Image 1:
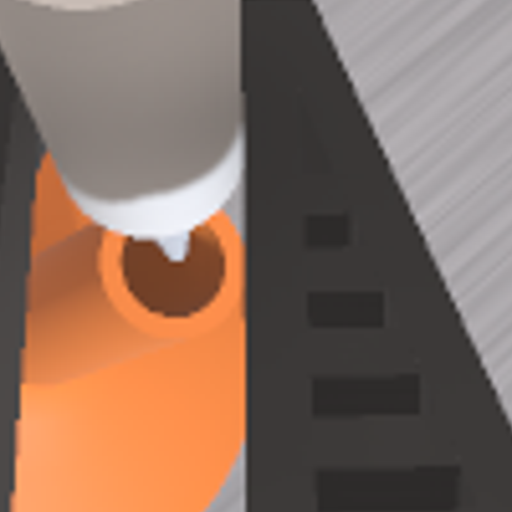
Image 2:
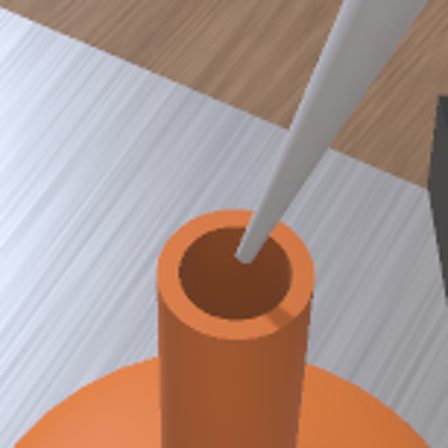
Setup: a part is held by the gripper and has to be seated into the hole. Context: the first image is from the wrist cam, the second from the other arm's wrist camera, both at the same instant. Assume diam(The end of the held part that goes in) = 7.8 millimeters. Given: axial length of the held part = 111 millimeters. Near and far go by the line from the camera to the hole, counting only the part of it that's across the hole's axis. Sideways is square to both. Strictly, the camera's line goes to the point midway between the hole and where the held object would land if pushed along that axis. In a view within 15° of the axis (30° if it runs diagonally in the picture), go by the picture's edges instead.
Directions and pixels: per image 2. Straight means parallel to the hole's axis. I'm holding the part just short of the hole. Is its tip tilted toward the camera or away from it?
Toward the camera.
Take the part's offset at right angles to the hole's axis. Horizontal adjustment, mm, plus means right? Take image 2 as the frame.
-0.7 mm
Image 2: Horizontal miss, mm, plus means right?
0.7 mm
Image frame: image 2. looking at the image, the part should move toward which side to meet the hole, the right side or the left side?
the left side
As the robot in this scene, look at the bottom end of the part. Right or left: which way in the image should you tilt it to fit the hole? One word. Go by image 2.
right
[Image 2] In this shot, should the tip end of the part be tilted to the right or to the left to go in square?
It should be tilted to the right.
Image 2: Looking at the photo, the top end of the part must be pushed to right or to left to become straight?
left
